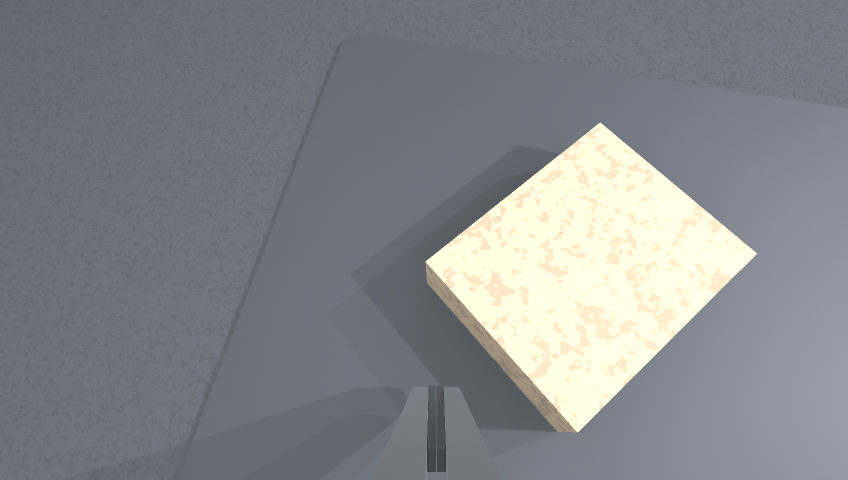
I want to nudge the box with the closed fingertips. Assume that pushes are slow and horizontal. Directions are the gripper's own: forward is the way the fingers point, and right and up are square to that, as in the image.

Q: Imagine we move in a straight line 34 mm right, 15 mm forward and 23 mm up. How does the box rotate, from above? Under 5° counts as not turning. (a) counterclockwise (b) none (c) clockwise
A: b

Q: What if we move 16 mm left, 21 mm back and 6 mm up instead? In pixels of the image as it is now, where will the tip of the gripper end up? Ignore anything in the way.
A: (381, 413)

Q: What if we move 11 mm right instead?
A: (468, 395)

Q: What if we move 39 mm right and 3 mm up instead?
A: (549, 388)

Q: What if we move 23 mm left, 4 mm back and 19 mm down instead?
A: (368, 453)

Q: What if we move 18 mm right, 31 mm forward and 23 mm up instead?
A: (480, 301)
